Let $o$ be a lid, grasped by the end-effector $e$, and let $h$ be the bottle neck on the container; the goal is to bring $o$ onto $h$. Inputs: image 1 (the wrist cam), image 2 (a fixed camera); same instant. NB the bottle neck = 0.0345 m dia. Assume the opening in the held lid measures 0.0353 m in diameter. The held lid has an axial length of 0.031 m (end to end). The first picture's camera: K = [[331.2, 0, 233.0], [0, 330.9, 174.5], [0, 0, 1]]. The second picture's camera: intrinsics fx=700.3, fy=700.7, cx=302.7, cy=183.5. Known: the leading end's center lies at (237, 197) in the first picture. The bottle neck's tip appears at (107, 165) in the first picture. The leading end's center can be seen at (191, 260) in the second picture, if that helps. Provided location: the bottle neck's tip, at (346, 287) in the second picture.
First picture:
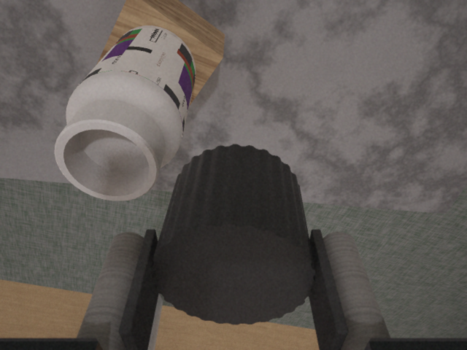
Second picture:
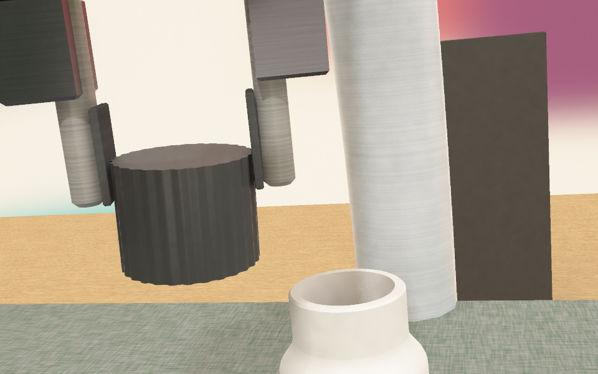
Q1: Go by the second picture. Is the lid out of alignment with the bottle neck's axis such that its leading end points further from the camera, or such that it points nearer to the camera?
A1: Further
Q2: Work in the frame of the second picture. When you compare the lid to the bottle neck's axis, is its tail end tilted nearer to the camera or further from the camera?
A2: Nearer
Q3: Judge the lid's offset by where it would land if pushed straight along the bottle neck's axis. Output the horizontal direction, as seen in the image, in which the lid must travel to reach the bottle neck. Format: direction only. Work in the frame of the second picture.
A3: right
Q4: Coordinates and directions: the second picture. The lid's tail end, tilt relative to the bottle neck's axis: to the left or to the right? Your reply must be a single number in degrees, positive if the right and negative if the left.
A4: +2.5
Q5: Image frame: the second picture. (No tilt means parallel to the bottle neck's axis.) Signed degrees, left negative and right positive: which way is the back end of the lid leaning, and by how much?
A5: +2.5°
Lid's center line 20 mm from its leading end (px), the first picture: (234, 246)
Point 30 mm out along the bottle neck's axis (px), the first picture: (73, 232)
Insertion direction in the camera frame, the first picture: [0.00, -0.63, 0.78]
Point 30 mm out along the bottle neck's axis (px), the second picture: (337, 187)
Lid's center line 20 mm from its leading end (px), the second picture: (185, 193)
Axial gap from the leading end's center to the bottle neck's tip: 12.4 mm
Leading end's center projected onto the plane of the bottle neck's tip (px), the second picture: (197, 301)
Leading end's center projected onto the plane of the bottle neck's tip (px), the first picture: (236, 173)
